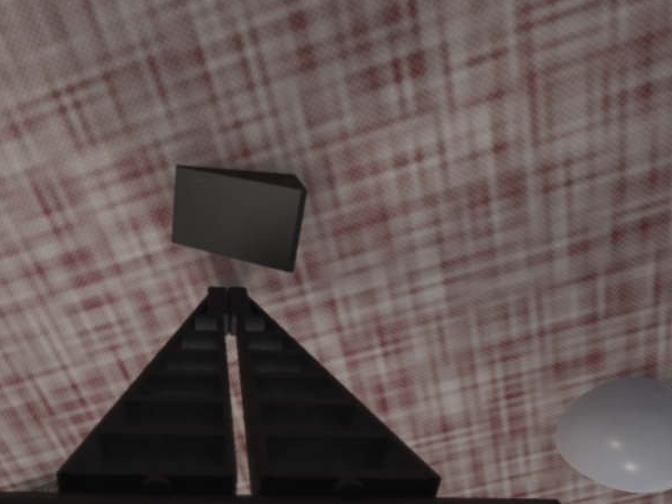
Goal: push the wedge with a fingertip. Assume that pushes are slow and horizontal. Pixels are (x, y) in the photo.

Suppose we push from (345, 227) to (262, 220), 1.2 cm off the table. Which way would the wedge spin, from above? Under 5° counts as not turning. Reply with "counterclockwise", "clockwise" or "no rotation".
no rotation
